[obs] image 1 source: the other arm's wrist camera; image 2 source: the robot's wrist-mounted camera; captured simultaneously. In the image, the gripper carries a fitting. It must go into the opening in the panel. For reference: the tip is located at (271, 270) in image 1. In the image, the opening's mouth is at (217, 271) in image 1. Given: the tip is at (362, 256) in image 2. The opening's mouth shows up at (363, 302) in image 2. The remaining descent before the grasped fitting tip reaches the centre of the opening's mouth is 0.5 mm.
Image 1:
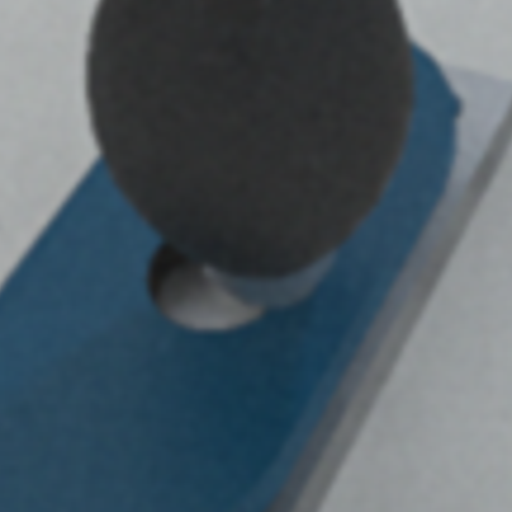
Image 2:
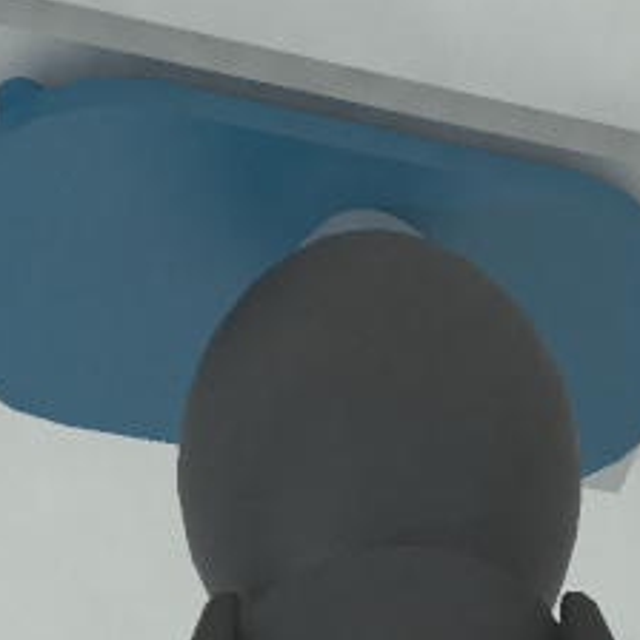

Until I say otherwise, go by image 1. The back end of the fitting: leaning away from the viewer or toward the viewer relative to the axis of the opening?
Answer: away

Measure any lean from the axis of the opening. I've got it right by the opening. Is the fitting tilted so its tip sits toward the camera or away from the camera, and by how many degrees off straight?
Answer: Tip toward the camera, 4°

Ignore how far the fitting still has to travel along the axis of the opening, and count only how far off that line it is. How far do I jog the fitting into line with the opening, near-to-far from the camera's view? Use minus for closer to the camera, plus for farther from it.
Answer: +1.4 mm

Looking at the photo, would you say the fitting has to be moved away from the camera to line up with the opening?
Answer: Yes

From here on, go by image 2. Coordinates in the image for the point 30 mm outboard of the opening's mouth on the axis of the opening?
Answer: (408, 542)

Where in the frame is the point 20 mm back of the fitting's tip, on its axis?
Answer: (374, 403)

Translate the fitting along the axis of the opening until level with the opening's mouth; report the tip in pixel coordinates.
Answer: (361, 253)

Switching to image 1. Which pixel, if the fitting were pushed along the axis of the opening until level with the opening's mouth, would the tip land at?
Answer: (271, 273)
